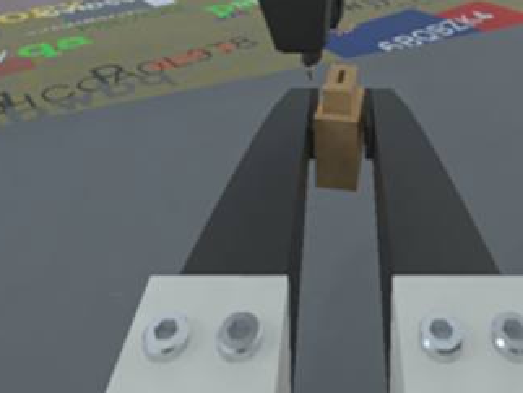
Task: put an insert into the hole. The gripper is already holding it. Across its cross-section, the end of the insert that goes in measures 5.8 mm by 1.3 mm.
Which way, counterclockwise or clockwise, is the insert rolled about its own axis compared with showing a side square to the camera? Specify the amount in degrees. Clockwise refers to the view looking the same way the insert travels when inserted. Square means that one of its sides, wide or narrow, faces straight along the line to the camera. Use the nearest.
Hard to tell from this view: probably between 26.0 deg clockwise and 3.0 deg counterclockwise. I'd look again from closer, or from another side.

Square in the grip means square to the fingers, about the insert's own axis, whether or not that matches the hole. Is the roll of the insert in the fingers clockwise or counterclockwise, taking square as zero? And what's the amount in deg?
Hard to tell from this view: probably between 7.0 deg clockwise and 22.0 deg counterclockwise. I'd look again from closer, or from another side.

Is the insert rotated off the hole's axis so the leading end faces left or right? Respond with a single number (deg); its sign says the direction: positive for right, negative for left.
+0.9

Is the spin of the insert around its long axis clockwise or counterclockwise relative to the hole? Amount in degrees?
Can't tell exactly from this view: somewhere between 15.0 deg clockwise and 14.0 deg counterclockwise. A closer look or another angle would help.

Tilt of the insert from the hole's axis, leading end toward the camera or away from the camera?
Away
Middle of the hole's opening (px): (340, 76)
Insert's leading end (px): (312, 75)
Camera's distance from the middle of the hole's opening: 12.9 cm

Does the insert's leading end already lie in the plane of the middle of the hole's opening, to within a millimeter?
Yes
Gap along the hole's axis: 0.4 mm
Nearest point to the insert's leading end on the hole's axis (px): (340, 74)
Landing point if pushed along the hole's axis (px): (312, 76)
